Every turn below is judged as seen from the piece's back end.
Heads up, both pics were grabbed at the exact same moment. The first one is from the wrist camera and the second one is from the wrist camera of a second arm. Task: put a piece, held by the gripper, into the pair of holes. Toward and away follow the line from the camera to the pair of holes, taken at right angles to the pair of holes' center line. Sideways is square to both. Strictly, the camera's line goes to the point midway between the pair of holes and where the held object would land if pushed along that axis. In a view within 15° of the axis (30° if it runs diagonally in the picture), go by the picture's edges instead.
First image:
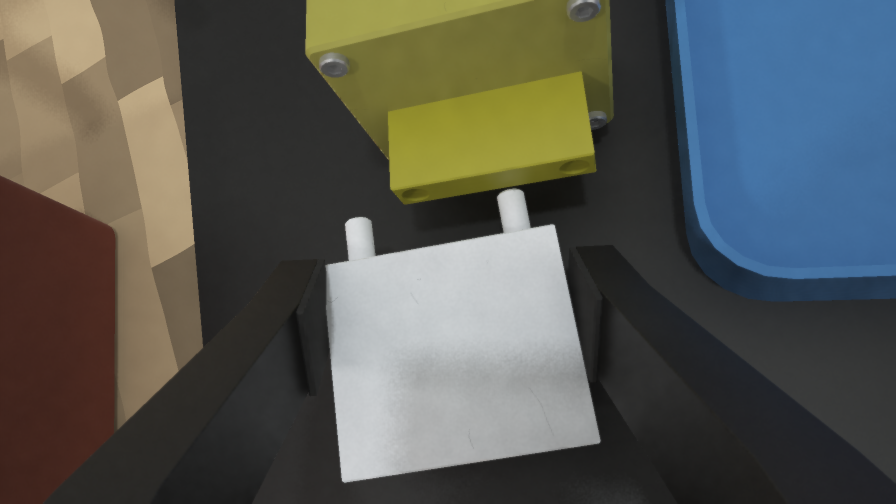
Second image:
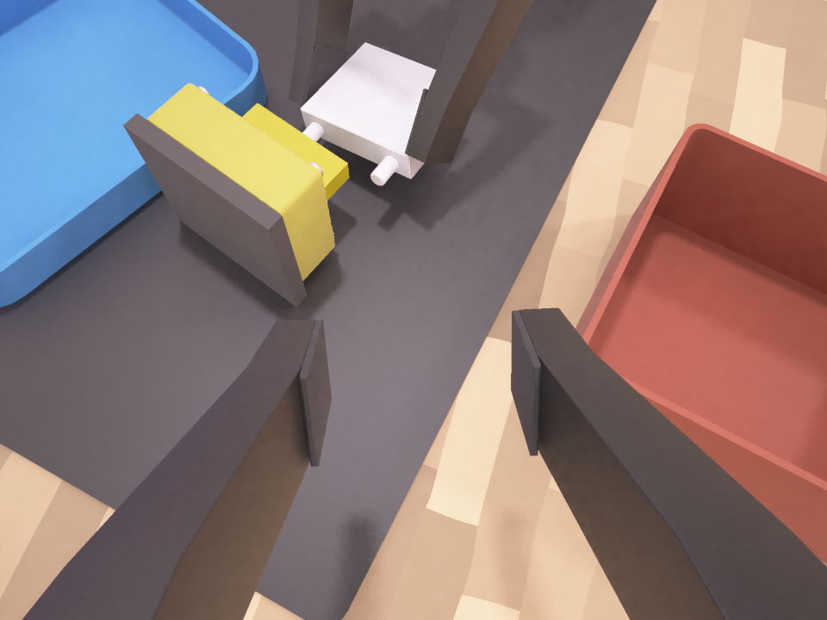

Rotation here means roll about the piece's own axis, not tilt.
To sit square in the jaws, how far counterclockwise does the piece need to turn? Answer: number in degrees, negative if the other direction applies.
-6.1

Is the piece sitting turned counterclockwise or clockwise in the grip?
Counterclockwise
